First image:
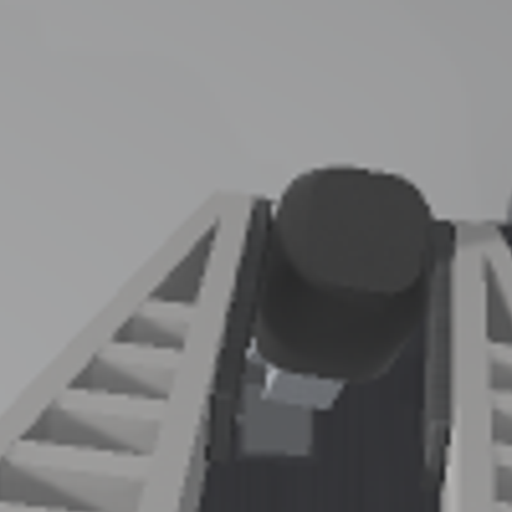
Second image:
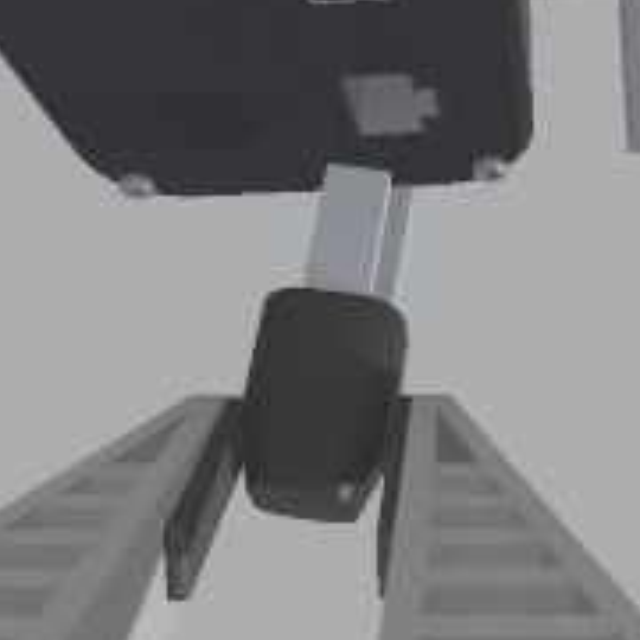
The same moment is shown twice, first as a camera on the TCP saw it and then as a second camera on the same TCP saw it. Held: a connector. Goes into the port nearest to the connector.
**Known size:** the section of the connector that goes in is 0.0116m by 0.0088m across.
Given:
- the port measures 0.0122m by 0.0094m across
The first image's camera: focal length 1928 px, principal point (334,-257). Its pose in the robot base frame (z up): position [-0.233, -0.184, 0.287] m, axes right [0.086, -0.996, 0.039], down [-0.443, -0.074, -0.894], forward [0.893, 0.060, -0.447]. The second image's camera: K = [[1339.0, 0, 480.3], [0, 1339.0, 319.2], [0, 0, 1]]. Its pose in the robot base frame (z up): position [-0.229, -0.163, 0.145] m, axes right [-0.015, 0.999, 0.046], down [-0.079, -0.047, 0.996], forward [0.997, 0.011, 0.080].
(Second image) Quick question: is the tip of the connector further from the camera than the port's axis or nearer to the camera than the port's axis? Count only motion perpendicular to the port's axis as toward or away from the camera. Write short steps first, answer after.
The second image: tip at (362,193), port at (383,105)
The first image: tip at (302,348), port at (278,395)
Let g be the gap along the axis, d the offset away from the second image's camera, and s the offset to the right in the second image
s ≈ -2.0 mm
In the second image it looks 9.4 mm out along the axis: 0.86 g + 0.51 d = 9.4
In the first image it looks 4.7 mm out along the axis: 0.31 g + 0.94 d + 0.15 s = 4.7
Solving: g = 9.7 mm, d = 2.1 mm
Final answer: further
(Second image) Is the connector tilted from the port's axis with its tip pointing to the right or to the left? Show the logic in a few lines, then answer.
Tip at (362,193)
30 mm back along its center line: (312,456)
If it were straight, that would be at (354,462)
The difference has a component of 42.7 px to the left
At about 10.12 px/mm, that's 42.7 / 10.12 = 4.2 mm
Its tail end leans asin(4.2 / 30) = 8° that way, so its tip points to the right
Final answer: right
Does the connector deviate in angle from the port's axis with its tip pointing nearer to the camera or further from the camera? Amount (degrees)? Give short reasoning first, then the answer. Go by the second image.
If it were straight, the connector would be seen about 63° from end-on
It's seen about 62° from end-on
Its tail end leans 63 - 62 = 1° nearer to the camera, so its tip points further from the camera
Final answer: further, 1°
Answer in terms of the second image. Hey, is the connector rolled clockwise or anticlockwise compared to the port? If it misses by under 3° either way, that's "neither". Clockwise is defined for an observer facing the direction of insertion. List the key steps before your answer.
Across its tip, its midline runs from (322,187) to (403,198)
Matched to the port, that would run from (323,190) to (402,195)
So it's rolled about 6° clockwise
Final answer: clockwise
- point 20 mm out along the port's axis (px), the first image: (281,327)
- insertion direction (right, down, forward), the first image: [-0.04, 0.60, 0.80]
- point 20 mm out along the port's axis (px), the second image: (379,272)
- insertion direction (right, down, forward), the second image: [-0.01, -0.93, 0.37]
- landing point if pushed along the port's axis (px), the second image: (365,114)
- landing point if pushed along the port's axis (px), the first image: (300,380)
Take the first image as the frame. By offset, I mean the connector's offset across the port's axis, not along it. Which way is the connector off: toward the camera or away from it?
Away from the camera, 1.7 mm.
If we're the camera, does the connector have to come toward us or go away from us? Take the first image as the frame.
toward us
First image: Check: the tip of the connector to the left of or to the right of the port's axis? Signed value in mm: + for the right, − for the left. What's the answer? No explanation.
2.2
